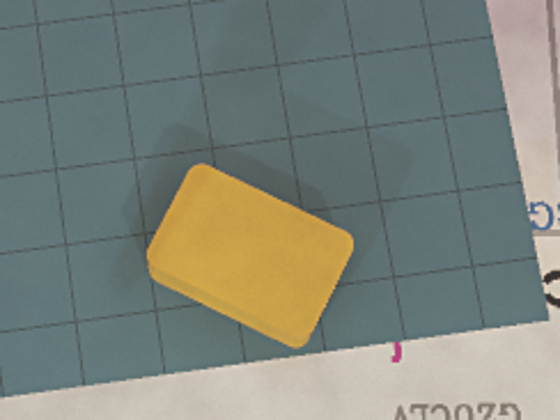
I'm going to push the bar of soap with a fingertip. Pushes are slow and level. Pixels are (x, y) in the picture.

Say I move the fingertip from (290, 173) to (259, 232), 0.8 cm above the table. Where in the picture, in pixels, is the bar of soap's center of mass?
(249, 256)

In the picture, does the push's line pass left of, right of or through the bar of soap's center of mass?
Through it

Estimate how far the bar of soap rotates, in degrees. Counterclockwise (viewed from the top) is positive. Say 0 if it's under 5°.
0
